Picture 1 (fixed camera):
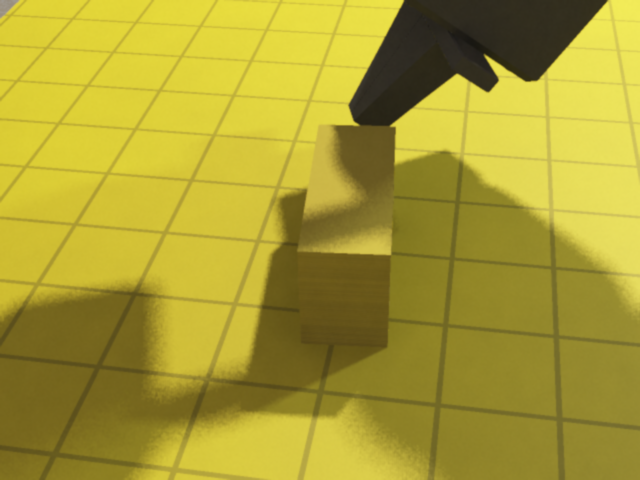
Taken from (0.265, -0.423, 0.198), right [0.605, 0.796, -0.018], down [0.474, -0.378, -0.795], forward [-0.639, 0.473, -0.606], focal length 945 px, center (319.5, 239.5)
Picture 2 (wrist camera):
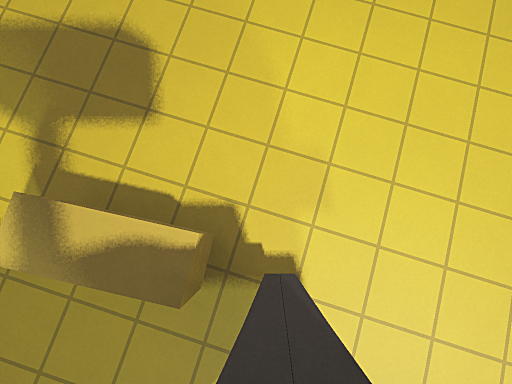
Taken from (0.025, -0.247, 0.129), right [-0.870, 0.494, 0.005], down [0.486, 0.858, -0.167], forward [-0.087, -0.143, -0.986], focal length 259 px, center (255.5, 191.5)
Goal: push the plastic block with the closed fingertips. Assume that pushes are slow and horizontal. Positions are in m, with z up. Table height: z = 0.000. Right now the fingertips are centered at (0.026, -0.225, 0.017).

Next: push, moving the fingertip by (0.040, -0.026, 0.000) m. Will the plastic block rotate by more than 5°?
Yes
